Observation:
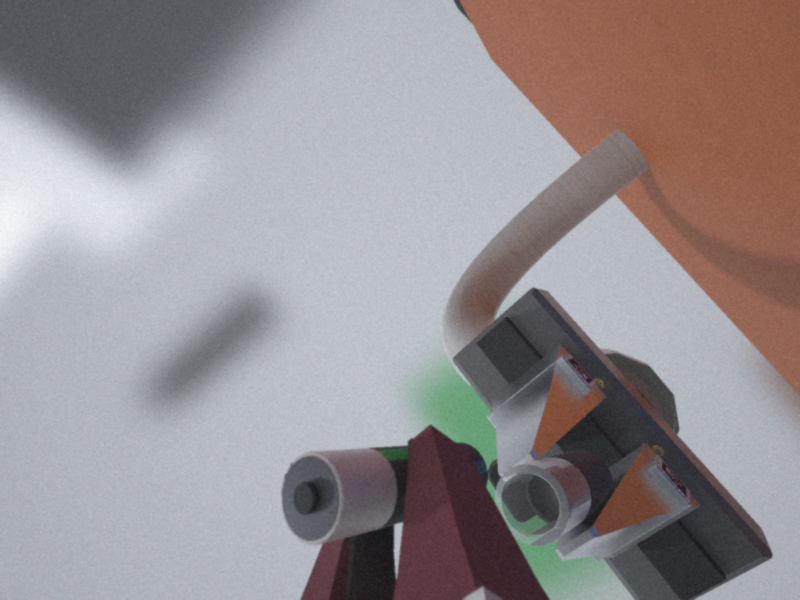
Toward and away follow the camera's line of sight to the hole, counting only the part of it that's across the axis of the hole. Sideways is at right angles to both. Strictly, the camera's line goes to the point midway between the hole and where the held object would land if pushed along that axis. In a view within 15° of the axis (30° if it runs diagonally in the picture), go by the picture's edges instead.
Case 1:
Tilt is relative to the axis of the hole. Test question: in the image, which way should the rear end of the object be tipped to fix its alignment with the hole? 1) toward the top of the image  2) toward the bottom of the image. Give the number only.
2
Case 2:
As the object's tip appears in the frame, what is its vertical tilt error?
Tip tilted down
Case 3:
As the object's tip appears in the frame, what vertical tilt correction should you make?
Tip tilted up
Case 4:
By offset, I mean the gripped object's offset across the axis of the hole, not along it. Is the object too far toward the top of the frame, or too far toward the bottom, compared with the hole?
Too far toward the top
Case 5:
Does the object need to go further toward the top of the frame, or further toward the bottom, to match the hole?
Further toward the bottom
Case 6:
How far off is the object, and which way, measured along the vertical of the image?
12.0 mm toward the top
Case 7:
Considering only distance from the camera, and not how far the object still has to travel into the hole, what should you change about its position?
Move it closer to the camera
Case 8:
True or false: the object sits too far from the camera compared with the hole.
True
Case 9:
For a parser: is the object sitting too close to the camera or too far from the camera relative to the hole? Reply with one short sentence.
It is too far from the camera.
